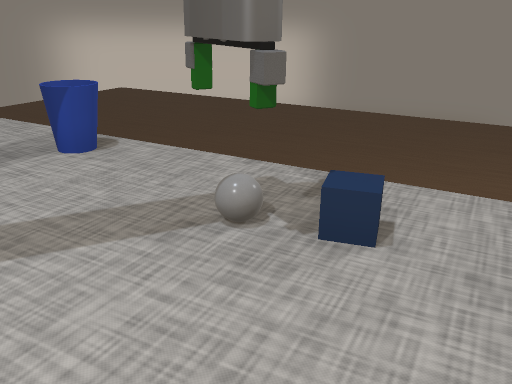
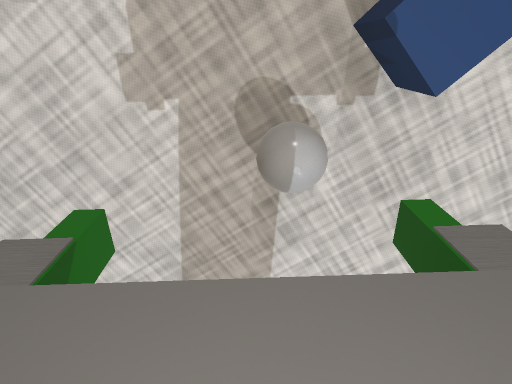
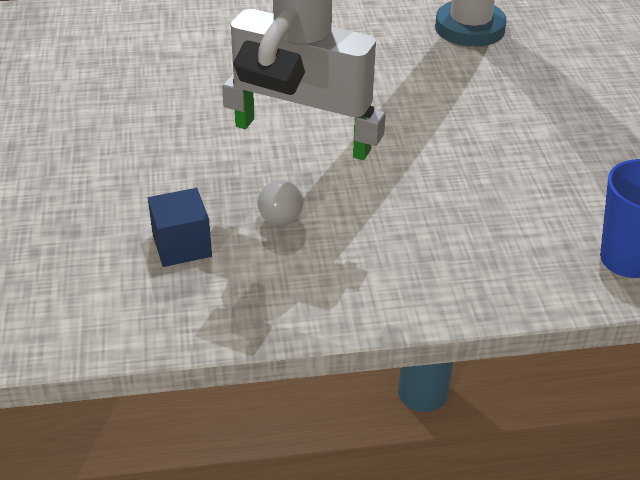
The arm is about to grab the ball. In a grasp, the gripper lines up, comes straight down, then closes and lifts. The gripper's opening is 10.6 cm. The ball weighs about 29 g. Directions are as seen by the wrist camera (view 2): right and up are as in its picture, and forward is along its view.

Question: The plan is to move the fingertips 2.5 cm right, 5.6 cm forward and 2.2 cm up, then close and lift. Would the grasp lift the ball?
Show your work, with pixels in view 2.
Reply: Open fingertips: [204, 178] and [394, 172]
Their height above the table: 5.0 cm
Way in: clear.
Between the pads: nothing. They close 0.5 cm short of it.
Answer: No

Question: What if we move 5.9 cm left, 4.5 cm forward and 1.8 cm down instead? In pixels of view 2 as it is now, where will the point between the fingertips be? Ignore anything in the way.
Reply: [140, 250]

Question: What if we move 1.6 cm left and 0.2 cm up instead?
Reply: [209, 218]

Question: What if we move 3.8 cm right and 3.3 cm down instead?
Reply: [355, 311]

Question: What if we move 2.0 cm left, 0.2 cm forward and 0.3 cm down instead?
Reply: [200, 232]
